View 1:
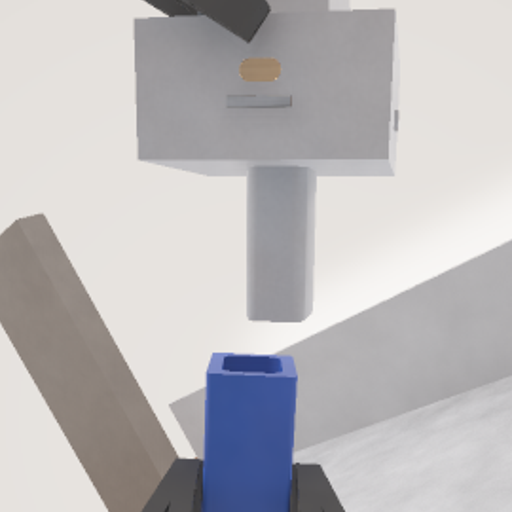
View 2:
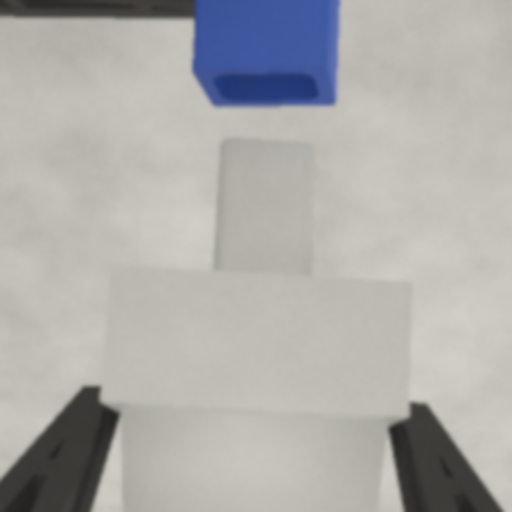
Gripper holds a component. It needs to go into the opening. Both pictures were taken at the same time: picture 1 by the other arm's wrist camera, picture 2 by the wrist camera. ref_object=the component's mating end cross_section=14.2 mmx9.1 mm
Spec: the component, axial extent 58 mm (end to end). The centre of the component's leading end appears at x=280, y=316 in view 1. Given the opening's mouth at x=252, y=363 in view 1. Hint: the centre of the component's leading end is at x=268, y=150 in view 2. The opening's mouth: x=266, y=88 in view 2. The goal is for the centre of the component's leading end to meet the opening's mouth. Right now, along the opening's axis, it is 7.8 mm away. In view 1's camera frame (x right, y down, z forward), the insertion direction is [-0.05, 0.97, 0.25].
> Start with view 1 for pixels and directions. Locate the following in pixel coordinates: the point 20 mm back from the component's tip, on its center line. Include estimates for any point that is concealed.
x=282, y=185

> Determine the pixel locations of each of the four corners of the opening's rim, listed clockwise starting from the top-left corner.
x=224, y=354, x=280, y=357, x=283, y=373, x=220, y=371

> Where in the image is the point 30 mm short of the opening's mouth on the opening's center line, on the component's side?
x=260, y=169

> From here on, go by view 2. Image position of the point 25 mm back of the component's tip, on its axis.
x=260, y=318

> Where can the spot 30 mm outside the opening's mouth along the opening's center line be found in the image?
x=257, y=294

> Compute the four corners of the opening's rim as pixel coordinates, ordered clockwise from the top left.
x=208, y=75, x=312, y=72, x=321, y=100, x=224, y=102

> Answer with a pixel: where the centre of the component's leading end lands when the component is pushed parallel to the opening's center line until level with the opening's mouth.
x=271, y=99

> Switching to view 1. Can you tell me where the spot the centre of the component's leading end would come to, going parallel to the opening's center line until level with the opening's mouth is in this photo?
x=278, y=365

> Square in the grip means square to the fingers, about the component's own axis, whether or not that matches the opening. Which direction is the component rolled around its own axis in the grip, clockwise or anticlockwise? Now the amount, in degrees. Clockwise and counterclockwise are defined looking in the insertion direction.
0°

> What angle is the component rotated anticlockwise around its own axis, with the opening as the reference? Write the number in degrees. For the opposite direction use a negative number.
-11

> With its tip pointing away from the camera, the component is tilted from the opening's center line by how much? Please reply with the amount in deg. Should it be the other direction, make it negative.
0

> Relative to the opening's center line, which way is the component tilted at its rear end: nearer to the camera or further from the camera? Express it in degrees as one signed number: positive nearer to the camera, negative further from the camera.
0

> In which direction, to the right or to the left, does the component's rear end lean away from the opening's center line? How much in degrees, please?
2° left

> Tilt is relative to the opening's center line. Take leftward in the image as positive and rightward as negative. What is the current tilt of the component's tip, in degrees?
-2°

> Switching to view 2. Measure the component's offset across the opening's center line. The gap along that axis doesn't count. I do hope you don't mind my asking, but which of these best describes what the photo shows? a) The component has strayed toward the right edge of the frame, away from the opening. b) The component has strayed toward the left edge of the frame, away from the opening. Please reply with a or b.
a

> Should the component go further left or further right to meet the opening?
left
